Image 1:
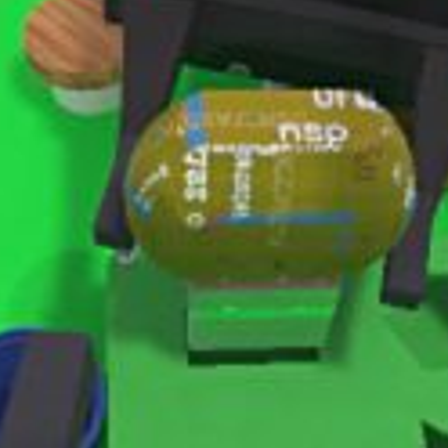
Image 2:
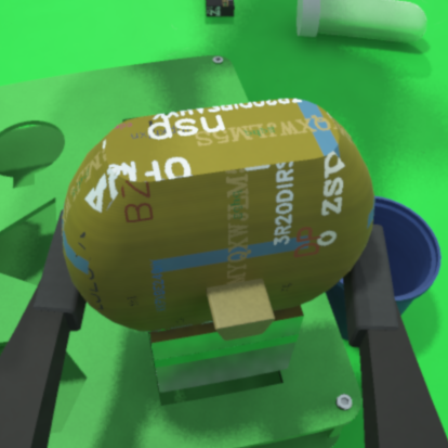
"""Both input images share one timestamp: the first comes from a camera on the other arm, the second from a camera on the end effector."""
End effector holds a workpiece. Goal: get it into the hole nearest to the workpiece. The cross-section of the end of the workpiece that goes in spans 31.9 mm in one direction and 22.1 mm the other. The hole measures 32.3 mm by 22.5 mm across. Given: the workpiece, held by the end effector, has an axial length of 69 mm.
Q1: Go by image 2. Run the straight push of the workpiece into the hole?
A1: Yes. It's lined up and straight, so push it straight in.

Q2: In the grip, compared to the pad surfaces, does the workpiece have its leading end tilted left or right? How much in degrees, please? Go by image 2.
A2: left, 0.1°

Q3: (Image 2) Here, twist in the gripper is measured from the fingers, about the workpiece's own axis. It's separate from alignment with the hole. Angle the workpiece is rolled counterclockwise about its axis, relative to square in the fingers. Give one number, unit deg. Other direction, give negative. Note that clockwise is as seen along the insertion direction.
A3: 15.2
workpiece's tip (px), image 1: (252, 309)
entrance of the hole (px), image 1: (250, 324)
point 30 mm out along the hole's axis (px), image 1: (260, 257)
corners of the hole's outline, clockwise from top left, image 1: (183, 287), (309, 284), (319, 362), (187, 366)
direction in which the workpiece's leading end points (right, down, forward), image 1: [-0.05, 0.42, 0.91]
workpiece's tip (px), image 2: (215, 344)
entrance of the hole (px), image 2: (214, 356)
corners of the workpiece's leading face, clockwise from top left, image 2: (150, 319), (262, 299), (283, 369), (162, 392)
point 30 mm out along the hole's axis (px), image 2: (218, 296)
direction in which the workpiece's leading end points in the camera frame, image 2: [0.03, 0.60, 0.80]
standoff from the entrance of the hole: 7 mm
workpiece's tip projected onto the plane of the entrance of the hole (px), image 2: (214, 356)
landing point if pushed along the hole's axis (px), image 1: (250, 324)
